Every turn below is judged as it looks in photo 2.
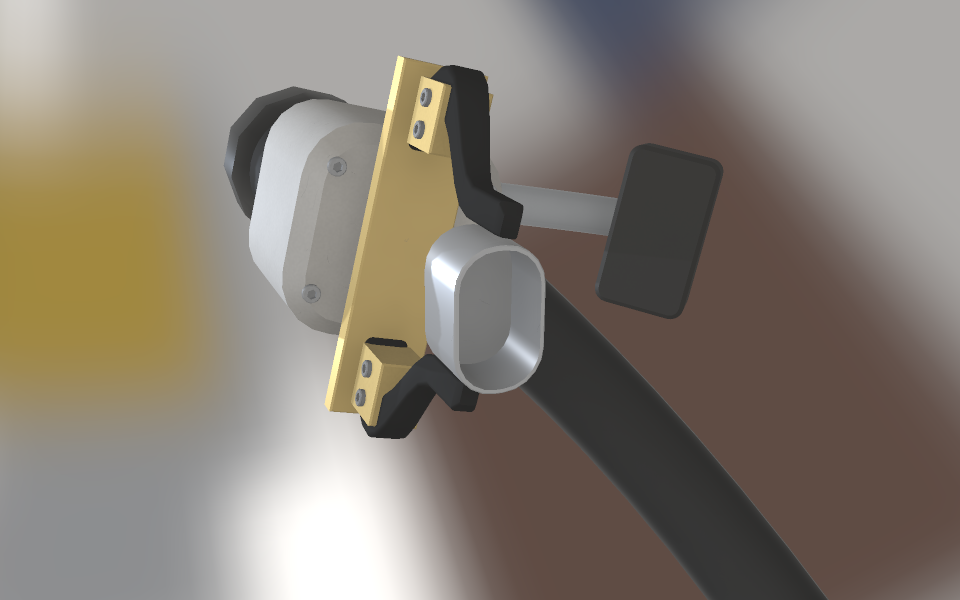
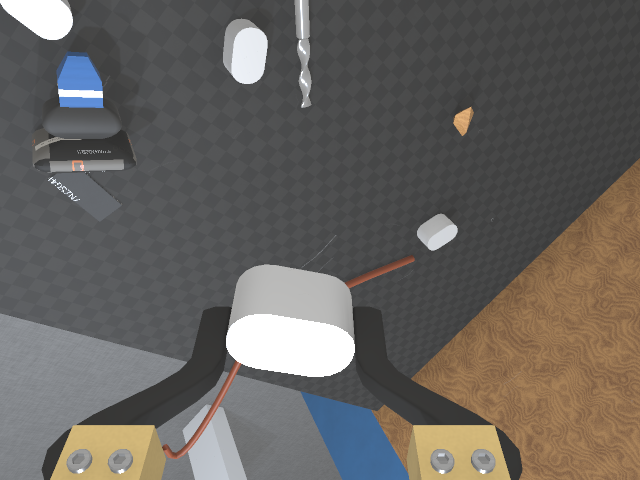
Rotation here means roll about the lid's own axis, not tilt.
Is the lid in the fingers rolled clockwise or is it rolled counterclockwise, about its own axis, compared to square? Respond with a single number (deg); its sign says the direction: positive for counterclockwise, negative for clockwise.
-13
